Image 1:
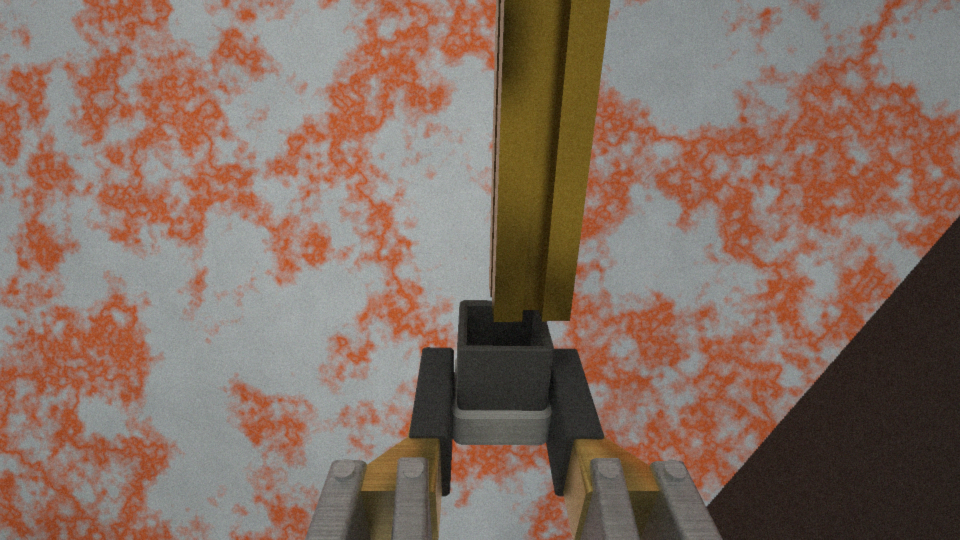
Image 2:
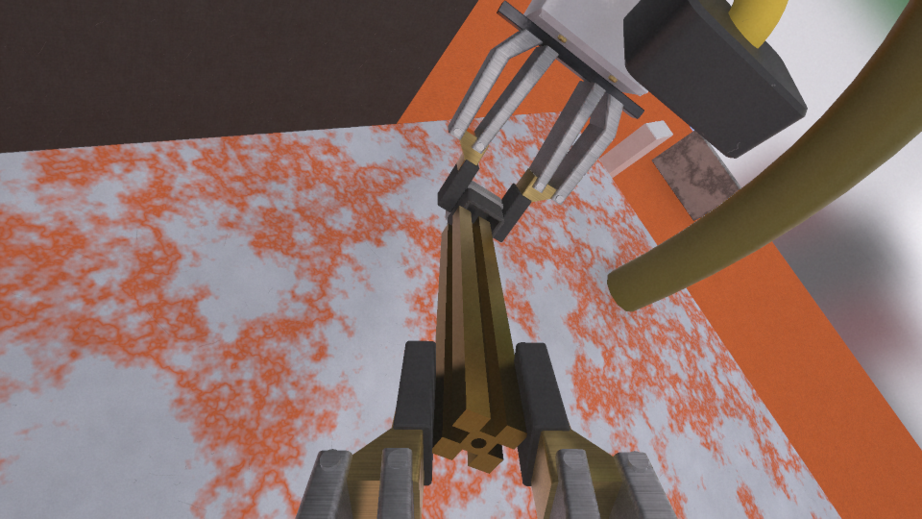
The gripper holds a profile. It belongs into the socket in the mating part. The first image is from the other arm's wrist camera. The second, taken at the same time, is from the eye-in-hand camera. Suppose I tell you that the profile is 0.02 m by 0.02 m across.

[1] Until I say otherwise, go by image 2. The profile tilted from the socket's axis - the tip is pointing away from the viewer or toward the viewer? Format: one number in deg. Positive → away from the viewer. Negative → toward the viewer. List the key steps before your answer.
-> If it were straight, the profile would be seen about 25° from end-on
It's seen about 25° from end-on
Its back end leans 25 - 25 = 0°
Answer: 0

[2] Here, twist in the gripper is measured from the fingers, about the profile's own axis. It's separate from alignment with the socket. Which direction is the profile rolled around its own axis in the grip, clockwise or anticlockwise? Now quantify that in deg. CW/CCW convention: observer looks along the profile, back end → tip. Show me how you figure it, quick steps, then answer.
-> Across its tip, its midline runs from (450, 219) to (480, 235)
Square in the fingers, that would run from (447, 227) to (482, 228)
So it's rolled about 29° clockwise
Answer: clockwise, 29°

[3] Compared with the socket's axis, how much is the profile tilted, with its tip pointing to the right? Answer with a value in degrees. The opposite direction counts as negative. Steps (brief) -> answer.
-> Tip at (465, 227)
50 mm back along its center line: (468, 273)
If it were straight, that would be at (467, 273)
The difference has a component of 0.5 px to the right
At about 2.16 px/mm, that's 0.5 / 2.16 = 0.2 mm
Its back end leans asin(0.2 / 50) = 0° that way
Answer: 0

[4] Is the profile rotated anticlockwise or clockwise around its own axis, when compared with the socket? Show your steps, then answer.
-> Across its tip, its midline runs from (450, 219) to (480, 235)
Matched to the socket, that would run from (450, 219) to (479, 236)
So it's rolled about 2° anticlockwise
Answer: anticlockwise

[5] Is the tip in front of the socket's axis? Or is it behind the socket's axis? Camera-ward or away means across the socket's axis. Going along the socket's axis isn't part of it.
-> in front
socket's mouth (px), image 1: (503, 322)
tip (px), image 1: (526, 301)
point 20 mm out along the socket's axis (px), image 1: (506, 258)
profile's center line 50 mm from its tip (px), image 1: (539, 113)
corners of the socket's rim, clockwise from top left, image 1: (467, 303), (534, 304), (544, 344), (466, 343)
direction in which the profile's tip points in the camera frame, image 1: [-0.01, 0.90, 0.44]
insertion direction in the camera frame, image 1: [-0.02, 0.90, 0.44]
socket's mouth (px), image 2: (475, 227)
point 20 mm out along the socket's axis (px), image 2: (477, 242)
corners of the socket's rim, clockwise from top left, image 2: (470, 204), (499, 222), (480, 248), (451, 232)
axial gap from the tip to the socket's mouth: 6.1 mm
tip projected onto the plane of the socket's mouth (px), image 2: (465, 223)
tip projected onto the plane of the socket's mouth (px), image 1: (525, 320)

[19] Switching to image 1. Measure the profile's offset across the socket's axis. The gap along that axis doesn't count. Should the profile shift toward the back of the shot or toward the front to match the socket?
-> Toward the front

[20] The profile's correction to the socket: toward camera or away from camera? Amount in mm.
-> Toward camera, 2.0 mm.

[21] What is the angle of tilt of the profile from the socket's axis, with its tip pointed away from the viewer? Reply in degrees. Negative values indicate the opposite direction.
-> 0
